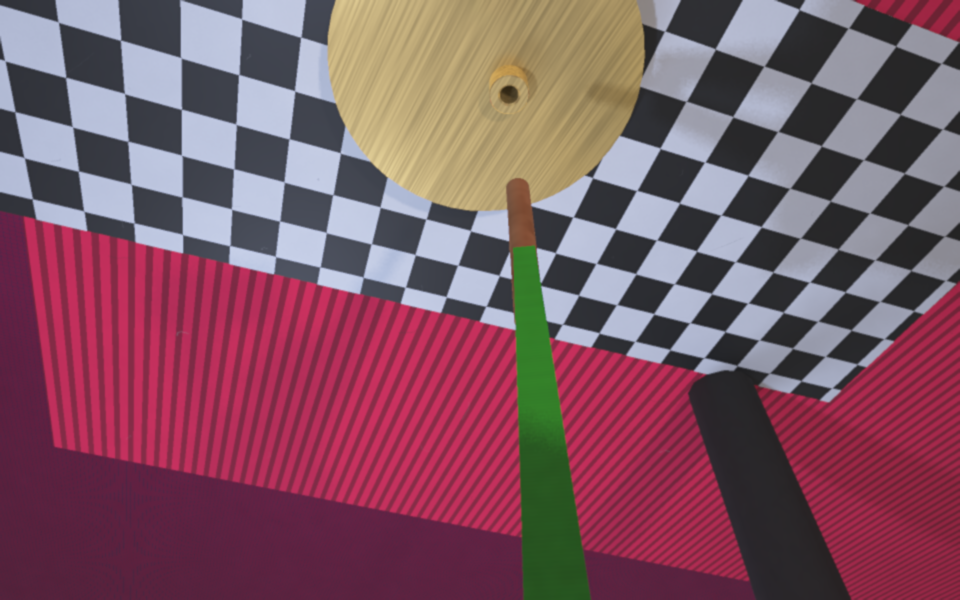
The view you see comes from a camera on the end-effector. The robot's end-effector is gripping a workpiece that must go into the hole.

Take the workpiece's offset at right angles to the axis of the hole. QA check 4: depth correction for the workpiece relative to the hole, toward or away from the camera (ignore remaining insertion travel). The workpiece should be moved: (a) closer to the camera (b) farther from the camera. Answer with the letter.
b

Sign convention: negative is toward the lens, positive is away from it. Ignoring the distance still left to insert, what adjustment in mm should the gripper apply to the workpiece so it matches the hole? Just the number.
5

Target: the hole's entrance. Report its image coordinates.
(509, 95)

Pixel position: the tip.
(517, 187)

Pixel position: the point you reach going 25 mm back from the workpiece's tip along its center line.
(522, 239)

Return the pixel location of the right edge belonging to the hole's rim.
(518, 94)

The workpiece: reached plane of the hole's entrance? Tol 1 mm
No

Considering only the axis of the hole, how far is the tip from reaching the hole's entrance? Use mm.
76 mm

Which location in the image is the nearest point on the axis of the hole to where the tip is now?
(518, 201)

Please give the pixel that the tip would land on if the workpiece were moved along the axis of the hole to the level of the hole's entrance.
(508, 83)
